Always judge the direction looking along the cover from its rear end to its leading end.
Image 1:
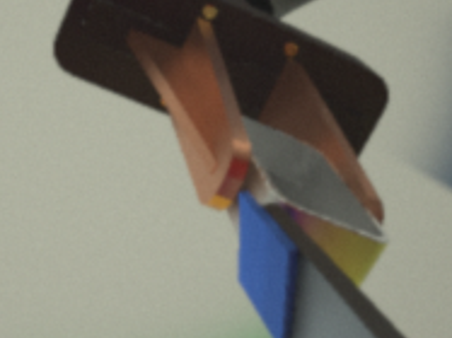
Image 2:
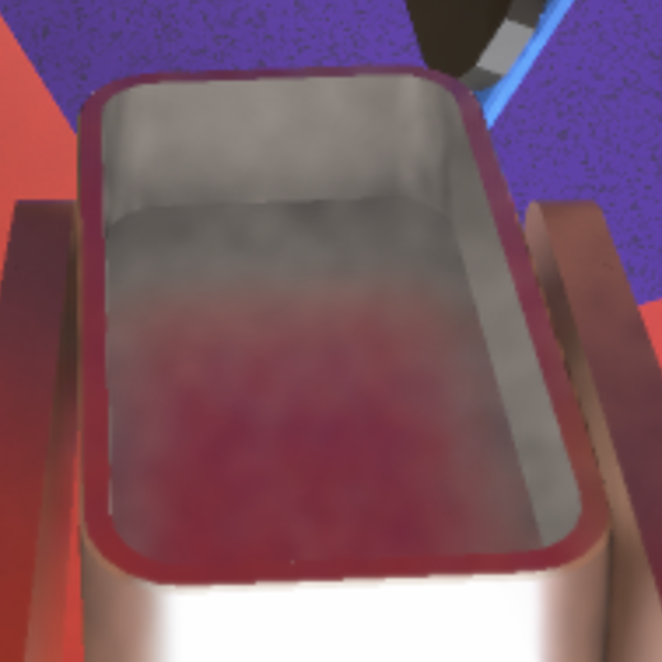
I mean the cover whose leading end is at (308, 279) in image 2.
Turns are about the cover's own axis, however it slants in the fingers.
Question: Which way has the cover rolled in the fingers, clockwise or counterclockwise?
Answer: Clockwise
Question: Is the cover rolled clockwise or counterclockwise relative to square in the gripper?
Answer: Clockwise
